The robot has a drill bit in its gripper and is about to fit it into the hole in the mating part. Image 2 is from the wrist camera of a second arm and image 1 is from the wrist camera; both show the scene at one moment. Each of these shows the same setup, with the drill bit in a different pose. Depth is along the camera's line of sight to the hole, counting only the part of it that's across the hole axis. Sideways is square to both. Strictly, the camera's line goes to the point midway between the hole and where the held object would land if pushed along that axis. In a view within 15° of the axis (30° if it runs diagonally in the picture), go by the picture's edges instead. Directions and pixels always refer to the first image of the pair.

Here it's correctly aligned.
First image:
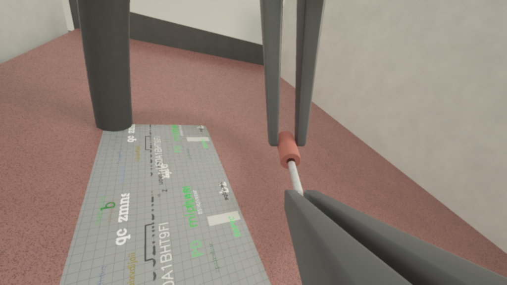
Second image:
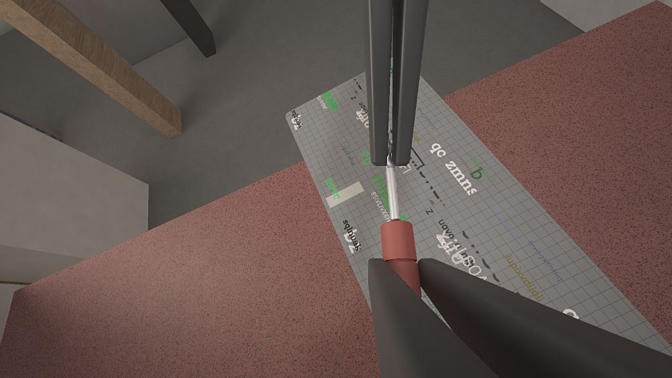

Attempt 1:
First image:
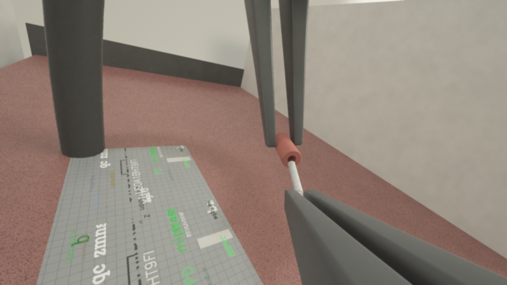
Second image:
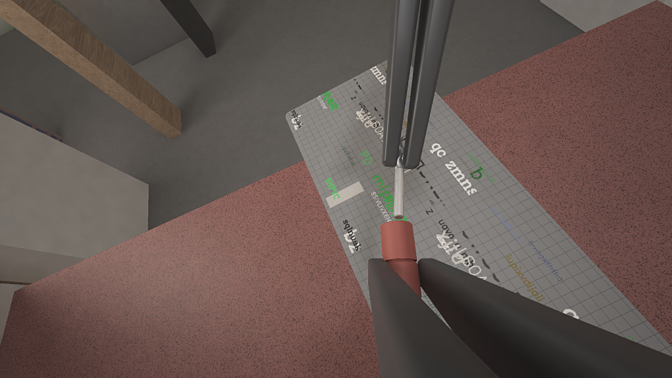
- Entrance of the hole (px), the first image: (291, 159)

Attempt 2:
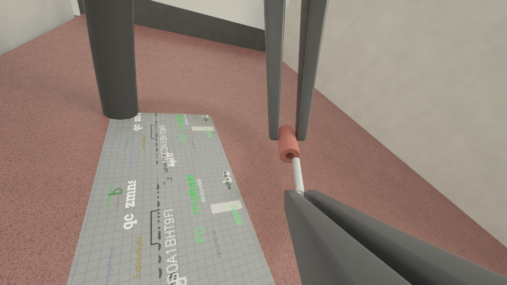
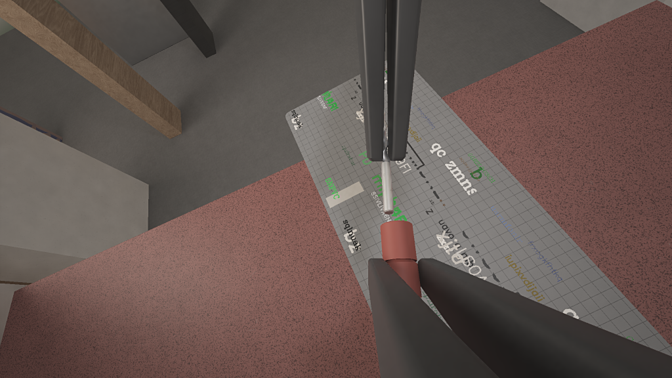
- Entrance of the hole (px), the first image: (289, 156)

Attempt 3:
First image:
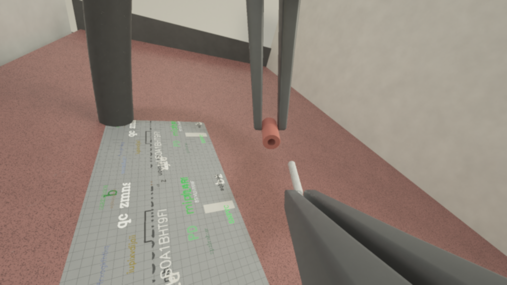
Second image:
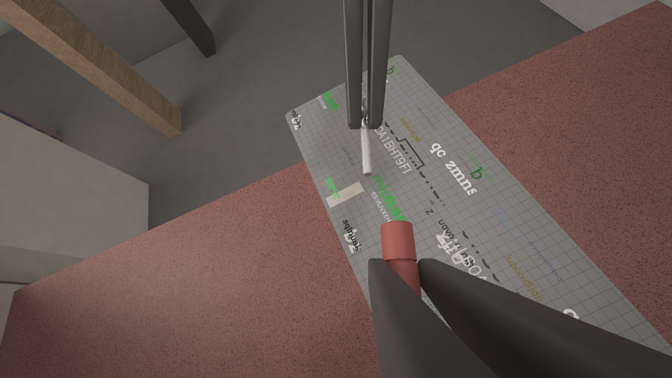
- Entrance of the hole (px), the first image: (271, 142)

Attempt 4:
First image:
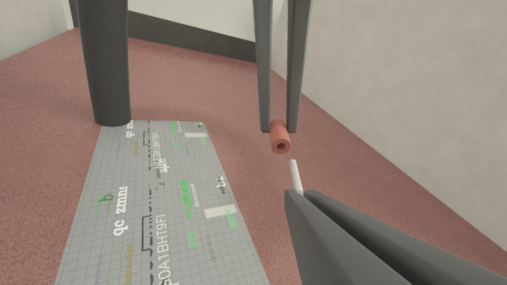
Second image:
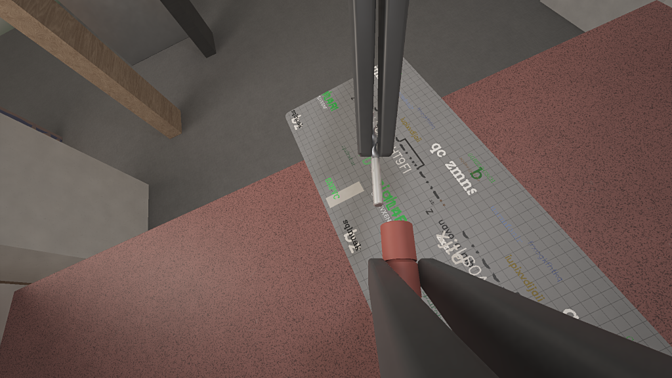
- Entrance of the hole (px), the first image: (281, 146)

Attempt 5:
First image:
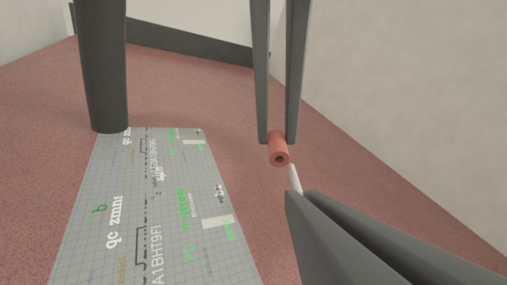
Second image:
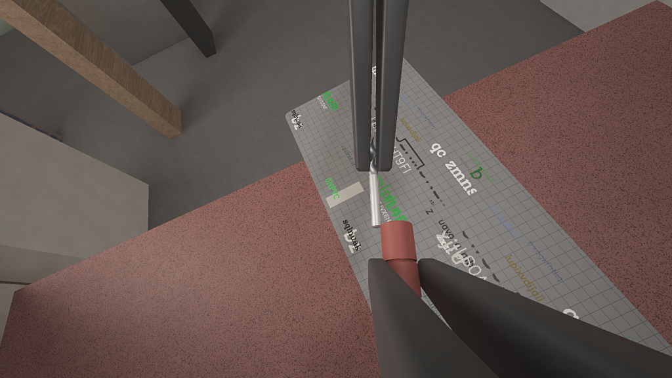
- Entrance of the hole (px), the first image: (279, 159)
